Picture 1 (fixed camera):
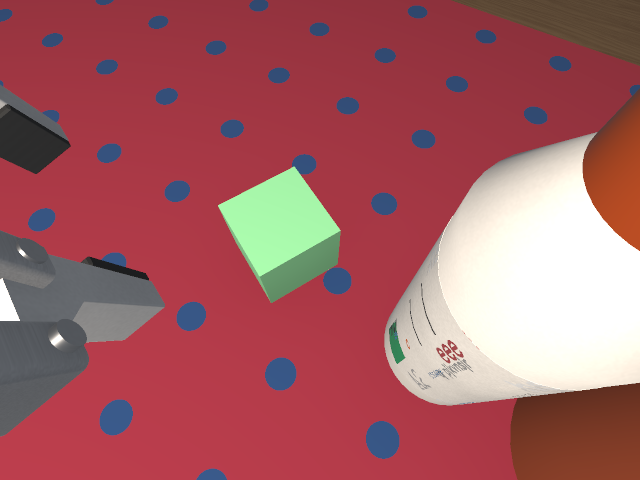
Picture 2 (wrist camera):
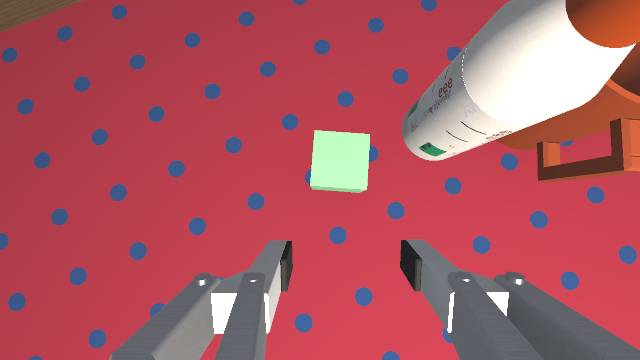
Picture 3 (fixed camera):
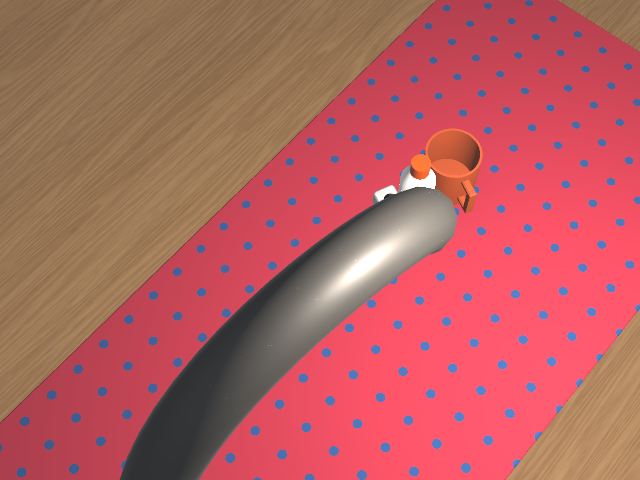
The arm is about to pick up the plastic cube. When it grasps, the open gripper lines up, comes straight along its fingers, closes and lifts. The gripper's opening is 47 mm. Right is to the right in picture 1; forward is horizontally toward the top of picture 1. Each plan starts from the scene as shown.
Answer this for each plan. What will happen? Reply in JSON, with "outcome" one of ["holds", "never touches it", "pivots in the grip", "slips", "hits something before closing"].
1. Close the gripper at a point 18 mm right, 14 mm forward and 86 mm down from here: {"outcome": "never touches it"}
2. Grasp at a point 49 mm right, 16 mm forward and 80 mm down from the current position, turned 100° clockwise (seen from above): {"outcome": "holds"}
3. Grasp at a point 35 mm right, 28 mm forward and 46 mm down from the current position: {"outcome": "never touches it"}
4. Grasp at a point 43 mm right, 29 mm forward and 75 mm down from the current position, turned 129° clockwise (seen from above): {"outcome": "hits something before closing"}
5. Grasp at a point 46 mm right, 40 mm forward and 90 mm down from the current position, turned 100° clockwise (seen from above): {"outcome": "hits something before closing"}
